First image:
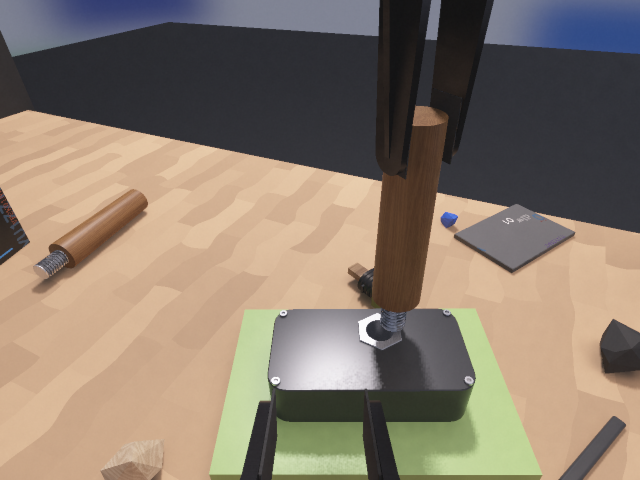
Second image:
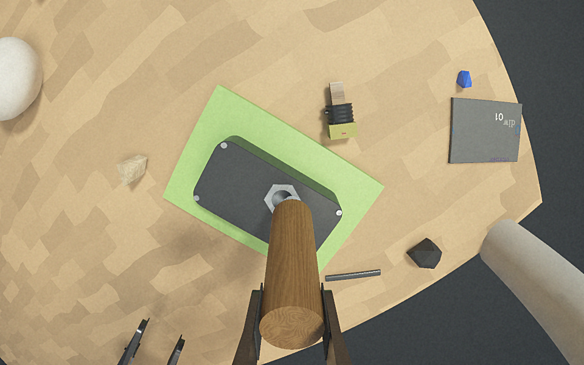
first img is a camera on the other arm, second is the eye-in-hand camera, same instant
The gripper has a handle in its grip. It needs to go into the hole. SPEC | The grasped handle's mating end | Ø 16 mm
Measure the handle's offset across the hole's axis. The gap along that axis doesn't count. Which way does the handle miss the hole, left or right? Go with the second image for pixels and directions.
right

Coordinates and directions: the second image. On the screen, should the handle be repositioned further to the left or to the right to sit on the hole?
It should be repositioned further to the left.

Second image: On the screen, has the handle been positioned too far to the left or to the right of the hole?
It has been positioned too far to the right.

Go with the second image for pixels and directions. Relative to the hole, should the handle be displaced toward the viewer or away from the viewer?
Toward the viewer

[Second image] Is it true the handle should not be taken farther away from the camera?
Yes
